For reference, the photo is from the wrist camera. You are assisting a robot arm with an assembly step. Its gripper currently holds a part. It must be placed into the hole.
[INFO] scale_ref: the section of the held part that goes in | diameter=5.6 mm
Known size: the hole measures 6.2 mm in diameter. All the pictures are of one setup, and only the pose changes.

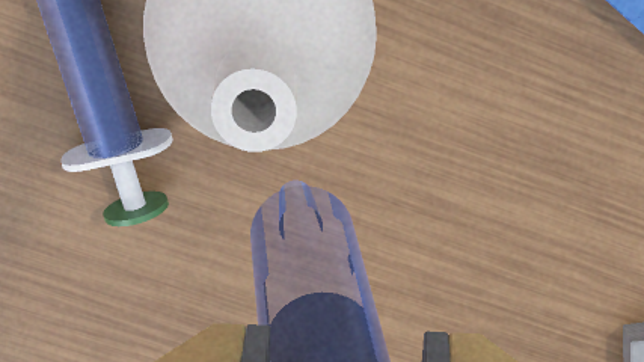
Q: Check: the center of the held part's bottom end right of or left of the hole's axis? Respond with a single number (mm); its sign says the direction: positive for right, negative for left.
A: 6.2
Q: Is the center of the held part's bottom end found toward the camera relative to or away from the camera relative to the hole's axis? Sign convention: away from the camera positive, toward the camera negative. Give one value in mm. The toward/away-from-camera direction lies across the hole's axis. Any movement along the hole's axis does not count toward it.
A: 6.9
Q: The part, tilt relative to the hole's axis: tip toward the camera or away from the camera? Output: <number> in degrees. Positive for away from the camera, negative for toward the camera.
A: 3.1
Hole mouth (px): (253, 111)
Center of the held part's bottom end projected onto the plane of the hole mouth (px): (295, 160)

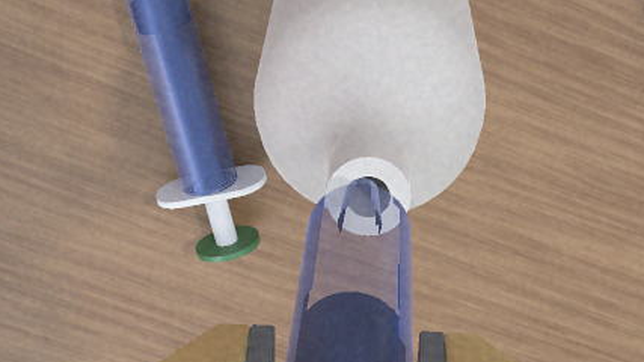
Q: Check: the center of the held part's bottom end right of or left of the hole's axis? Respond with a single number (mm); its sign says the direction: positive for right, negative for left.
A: -0.9
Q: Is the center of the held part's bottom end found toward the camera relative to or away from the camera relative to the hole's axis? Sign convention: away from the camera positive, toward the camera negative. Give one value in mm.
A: -3.6
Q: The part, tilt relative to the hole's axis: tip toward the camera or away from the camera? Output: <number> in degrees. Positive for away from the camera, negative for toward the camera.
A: 3.7
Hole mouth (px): (368, 197)
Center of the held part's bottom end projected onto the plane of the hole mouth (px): (362, 172)

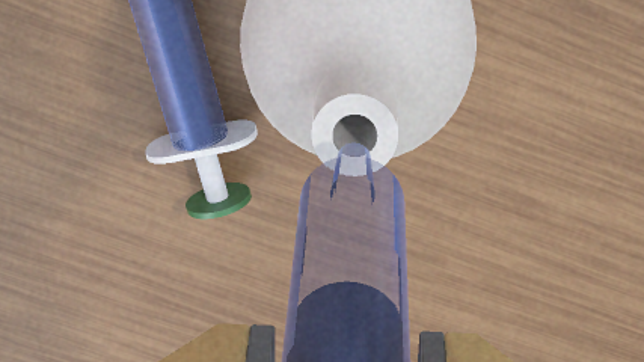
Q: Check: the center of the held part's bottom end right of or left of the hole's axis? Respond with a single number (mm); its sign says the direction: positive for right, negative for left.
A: 0.0
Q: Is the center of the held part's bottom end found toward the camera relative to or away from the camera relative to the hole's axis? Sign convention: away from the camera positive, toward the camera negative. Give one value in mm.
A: 0.0
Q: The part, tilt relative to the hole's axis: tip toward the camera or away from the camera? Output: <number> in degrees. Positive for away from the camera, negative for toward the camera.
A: 0.0
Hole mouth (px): (354, 135)
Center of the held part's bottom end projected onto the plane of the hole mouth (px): (354, 135)

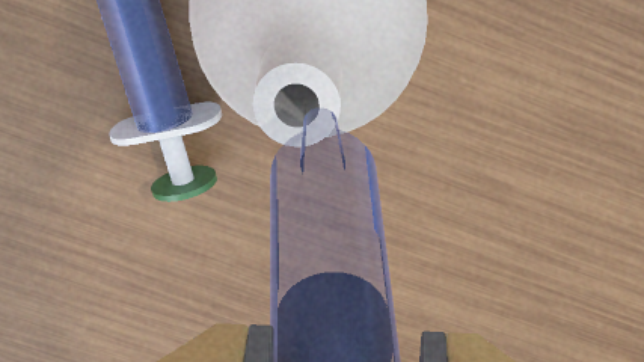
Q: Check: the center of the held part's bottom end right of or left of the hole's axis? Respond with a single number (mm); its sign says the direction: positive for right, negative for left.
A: 3.4
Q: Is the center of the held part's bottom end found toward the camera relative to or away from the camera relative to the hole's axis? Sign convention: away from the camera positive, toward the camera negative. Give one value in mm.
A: -1.5
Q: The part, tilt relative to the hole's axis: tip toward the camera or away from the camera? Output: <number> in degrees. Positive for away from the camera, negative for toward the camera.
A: -4.2
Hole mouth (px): (296, 105)
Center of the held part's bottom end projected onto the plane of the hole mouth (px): (322, 98)

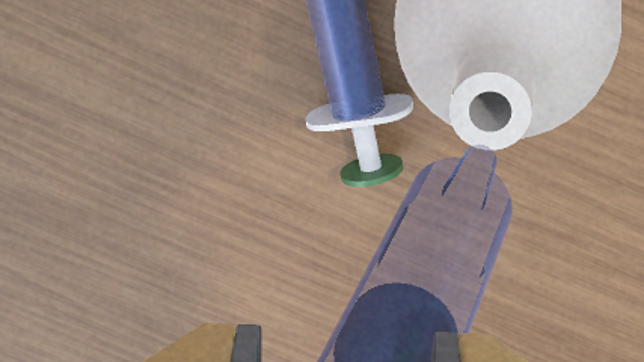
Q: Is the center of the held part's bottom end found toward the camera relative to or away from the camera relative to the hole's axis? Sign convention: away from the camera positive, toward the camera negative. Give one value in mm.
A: -2.1
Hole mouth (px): (490, 111)
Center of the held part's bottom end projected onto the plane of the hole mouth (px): (492, 98)
